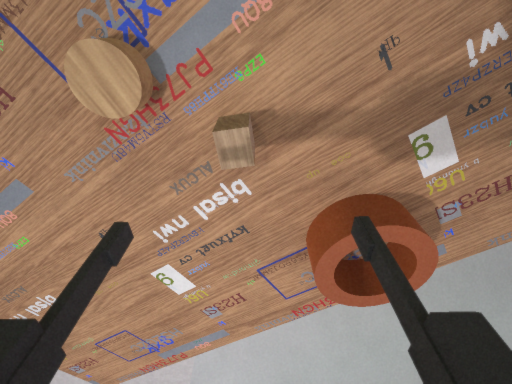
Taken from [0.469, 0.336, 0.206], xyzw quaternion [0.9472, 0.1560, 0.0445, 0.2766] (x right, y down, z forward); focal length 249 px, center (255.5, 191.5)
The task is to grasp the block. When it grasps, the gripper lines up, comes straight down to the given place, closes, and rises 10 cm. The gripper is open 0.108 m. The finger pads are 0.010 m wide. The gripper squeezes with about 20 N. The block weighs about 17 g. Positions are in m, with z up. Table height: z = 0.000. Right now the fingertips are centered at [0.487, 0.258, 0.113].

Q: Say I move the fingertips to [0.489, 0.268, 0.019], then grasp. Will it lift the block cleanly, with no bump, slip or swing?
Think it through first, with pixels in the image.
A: Open fingertips: [185, 141] and [322, 137]
Their height above the table: 0.019 m
Way in: clear.
The fingers overlap it by 0.018 m from their tips.
Width at the pads: 0.025 m
Once gripped, the pads press on it head-on.
Weight: about 17 g
Center of mass: [236, 140], 0.001 m horizontally from the middle of where it's gripped
The pads can hold that.
Answer: Yes

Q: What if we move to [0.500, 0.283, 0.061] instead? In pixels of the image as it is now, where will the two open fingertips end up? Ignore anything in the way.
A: [191, 149] and [365, 144]

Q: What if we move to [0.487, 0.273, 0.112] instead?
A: [134, 204] and [369, 198]

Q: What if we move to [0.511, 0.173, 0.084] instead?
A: [172, 291] and [311, 288]

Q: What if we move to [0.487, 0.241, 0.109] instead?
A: [132, 245] and [333, 241]
